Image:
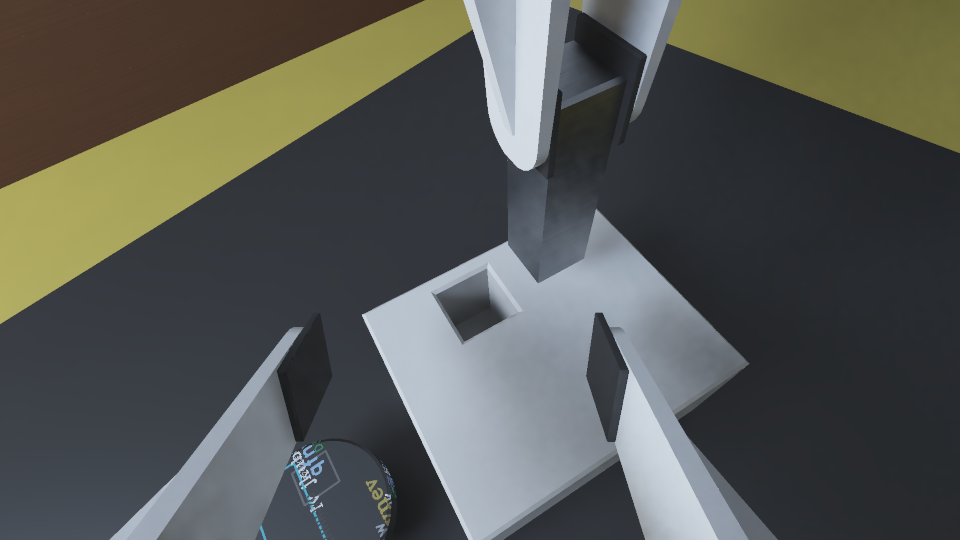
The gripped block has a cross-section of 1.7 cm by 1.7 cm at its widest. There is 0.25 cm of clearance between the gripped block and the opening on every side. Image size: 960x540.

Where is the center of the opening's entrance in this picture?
[476, 301]
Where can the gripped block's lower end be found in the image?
[545, 253]
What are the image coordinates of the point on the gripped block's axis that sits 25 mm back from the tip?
[551, 200]
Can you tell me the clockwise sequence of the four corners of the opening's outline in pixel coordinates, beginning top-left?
[435, 292], [486, 266], [518, 310], [464, 340]
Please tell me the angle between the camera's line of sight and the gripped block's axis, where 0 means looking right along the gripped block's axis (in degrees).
35.3°
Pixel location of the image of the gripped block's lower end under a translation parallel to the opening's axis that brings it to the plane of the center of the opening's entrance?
[540, 291]
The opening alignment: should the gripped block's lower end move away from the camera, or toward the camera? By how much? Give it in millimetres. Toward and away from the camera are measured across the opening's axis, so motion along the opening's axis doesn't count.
Toward, 4 mm
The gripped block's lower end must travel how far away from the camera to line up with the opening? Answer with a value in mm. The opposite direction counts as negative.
-4
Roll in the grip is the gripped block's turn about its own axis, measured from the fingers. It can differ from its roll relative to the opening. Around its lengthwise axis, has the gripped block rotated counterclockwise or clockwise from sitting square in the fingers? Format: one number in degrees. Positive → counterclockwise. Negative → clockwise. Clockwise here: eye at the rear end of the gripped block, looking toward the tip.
0.0
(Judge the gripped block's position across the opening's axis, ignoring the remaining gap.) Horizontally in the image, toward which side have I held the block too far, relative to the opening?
The right.
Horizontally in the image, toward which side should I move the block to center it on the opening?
The left.
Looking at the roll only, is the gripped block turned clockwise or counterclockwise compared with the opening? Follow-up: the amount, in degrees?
0.0°
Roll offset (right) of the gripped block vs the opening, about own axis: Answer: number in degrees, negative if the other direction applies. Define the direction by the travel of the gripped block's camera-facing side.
0.0
